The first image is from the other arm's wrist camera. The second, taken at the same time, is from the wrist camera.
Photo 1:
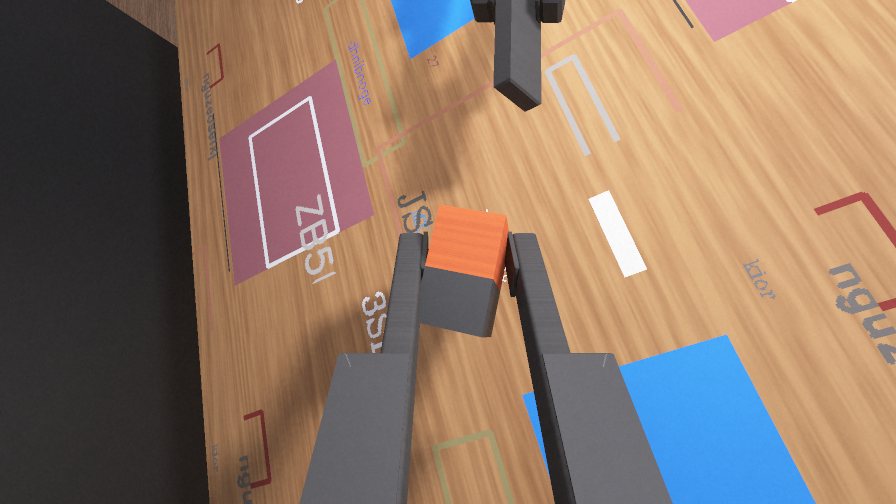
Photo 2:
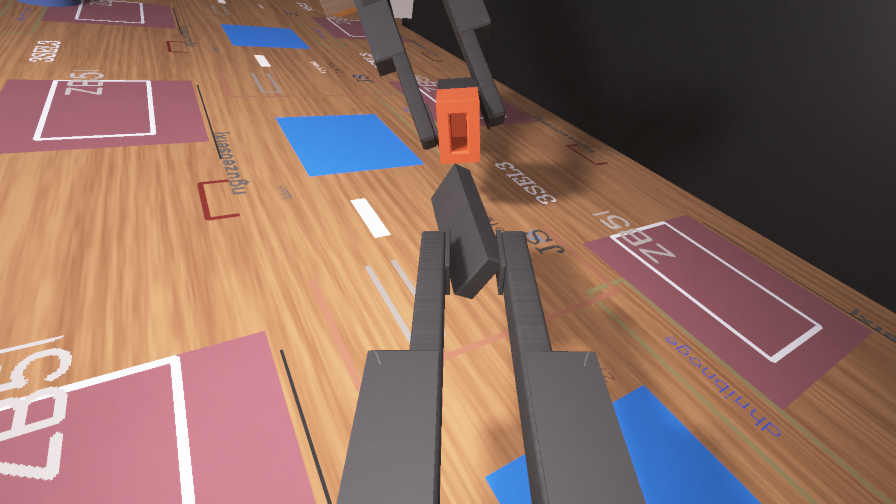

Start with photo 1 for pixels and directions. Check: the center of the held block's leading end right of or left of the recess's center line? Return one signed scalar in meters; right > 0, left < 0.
0.0050
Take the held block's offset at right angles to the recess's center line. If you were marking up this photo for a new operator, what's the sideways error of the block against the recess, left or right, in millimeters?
Right, 5.0 mm
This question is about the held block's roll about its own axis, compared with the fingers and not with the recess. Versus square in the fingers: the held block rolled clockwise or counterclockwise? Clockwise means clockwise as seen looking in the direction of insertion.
Clockwise
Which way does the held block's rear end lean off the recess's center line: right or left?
Left
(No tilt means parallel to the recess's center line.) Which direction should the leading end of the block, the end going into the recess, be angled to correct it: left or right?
left
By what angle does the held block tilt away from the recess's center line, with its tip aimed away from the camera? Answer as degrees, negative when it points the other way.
-6
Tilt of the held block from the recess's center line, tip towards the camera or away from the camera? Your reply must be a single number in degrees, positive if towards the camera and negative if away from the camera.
6
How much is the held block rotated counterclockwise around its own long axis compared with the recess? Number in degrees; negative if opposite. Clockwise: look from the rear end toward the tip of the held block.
-35
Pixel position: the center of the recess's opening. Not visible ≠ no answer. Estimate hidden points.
[478, 223]
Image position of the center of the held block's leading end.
[517, 97]
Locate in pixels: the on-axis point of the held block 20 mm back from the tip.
[518, 57]
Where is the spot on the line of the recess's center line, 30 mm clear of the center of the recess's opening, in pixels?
[493, 153]
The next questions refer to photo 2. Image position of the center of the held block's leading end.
[449, 183]
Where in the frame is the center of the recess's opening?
[459, 134]
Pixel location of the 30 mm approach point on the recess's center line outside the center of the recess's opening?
[459, 158]
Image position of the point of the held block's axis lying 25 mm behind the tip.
[459, 216]
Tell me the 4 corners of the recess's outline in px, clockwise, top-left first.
[449, 115], [466, 114], [467, 151], [451, 152]
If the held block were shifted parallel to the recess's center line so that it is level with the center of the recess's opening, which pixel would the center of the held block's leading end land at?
[450, 134]
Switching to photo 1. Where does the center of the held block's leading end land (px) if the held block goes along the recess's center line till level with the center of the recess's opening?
[491, 226]
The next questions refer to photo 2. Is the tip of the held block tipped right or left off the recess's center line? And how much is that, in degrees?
10 degrees left
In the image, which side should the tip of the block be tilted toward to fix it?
Right
